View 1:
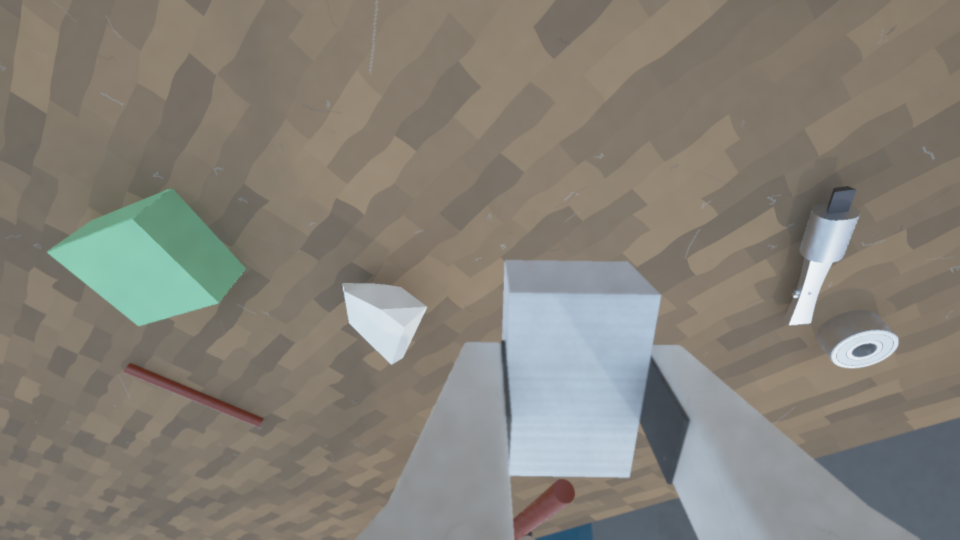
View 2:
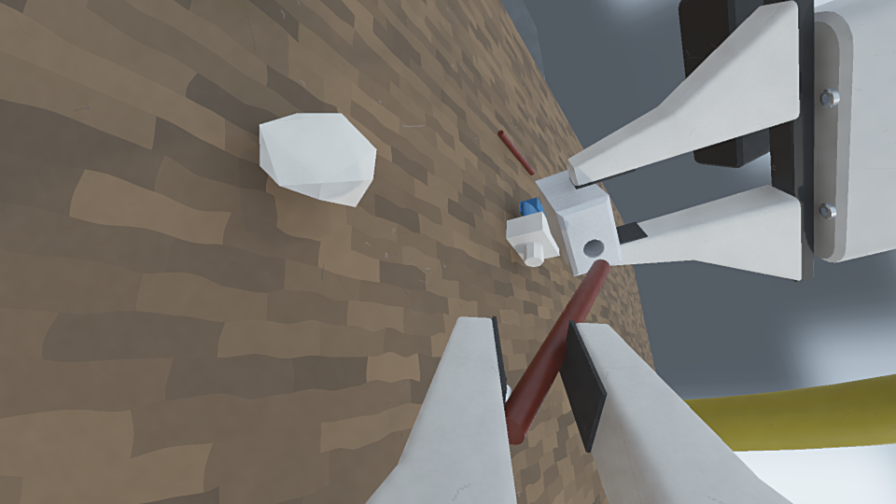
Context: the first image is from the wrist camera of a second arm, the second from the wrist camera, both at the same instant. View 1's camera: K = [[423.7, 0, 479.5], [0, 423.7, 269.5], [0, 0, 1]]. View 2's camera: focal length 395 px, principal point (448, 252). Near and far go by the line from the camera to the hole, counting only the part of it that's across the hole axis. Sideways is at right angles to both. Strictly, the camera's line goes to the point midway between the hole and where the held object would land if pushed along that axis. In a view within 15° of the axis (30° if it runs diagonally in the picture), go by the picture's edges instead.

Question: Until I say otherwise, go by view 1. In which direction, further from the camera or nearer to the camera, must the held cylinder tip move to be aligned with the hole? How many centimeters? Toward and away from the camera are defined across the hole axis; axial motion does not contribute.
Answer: Nearer, 0.1 cm
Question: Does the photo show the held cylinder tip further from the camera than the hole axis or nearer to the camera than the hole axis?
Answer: Further
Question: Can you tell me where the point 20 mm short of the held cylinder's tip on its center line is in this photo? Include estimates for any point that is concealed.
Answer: (535, 513)
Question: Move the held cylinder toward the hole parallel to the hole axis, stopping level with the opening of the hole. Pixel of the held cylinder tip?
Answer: (569, 444)
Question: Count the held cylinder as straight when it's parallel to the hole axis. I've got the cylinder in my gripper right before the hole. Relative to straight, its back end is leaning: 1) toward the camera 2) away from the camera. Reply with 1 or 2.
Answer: 2
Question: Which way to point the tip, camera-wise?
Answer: Away from the camera.
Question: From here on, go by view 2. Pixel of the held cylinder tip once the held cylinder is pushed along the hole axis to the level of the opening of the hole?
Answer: (587, 248)
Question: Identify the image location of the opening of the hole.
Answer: (593, 249)
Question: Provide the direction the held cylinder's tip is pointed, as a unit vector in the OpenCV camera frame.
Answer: [0.51, -0.33, 0.79]
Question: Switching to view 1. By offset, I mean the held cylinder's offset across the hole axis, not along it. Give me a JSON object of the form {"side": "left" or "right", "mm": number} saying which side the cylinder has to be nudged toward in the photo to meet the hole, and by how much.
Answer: {"side": "right", "mm": 1}
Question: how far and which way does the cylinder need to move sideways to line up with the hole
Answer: 1 mm right
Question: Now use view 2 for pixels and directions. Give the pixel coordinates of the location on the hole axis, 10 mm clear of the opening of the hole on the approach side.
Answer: (604, 263)
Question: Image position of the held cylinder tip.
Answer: (601, 267)
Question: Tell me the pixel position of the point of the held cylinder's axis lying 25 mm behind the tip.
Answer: (578, 306)
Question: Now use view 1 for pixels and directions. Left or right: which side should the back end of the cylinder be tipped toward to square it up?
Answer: Right
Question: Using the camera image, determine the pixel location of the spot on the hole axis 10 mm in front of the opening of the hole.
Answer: (570, 487)
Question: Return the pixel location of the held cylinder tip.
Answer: (564, 491)
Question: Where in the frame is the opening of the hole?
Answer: (574, 450)
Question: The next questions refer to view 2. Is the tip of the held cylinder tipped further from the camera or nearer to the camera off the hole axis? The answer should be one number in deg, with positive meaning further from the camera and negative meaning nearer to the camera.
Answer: 21
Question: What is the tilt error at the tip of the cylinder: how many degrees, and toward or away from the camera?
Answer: 21° away from the camera
